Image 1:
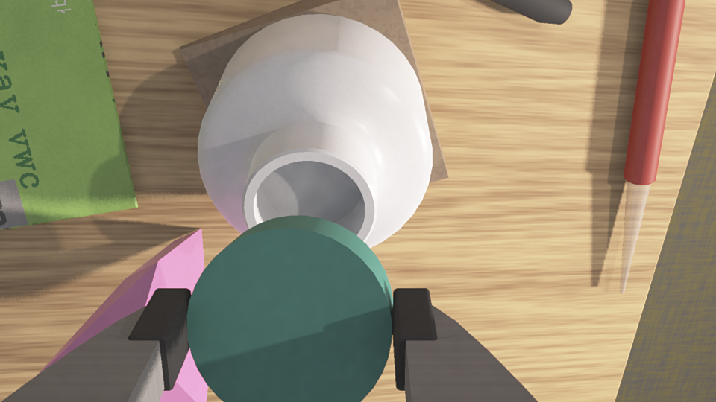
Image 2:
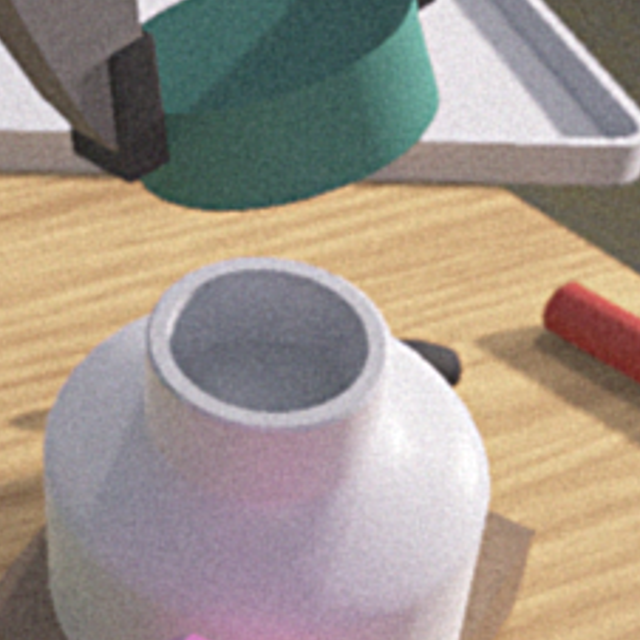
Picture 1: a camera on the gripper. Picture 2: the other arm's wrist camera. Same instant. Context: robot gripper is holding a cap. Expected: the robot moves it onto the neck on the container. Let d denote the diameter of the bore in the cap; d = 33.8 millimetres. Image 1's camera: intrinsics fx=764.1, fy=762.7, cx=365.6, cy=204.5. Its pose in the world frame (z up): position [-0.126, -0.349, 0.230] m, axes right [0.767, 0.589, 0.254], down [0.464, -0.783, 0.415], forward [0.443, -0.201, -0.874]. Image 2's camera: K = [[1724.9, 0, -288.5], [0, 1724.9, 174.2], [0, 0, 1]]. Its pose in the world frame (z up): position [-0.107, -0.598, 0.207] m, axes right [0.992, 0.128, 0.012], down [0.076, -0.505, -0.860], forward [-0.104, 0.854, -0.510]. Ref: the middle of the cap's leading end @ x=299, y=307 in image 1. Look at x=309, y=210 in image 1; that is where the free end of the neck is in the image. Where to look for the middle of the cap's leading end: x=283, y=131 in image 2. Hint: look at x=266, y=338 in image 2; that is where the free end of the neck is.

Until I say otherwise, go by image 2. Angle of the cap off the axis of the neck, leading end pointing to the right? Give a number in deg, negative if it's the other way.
18
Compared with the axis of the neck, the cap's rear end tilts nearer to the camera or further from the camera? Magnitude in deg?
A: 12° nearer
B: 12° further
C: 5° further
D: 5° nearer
B
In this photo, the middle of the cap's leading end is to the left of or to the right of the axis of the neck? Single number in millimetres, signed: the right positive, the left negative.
0.1
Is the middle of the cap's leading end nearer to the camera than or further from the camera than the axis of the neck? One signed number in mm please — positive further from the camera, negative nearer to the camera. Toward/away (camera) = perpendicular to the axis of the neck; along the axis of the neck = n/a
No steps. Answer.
0.3
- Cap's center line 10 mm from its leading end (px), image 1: x=292, y=323
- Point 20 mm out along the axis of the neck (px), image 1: x=304, y=256
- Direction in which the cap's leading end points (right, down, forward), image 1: [0.05, -0.15, 0.99]
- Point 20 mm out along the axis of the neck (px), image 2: x=274, y=236
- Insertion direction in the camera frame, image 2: [0.16, 0.73, 0.66]
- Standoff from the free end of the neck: 38.1 mm
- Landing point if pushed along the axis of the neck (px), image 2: x=267, y=336
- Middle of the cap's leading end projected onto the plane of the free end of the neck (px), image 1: x=310, y=210
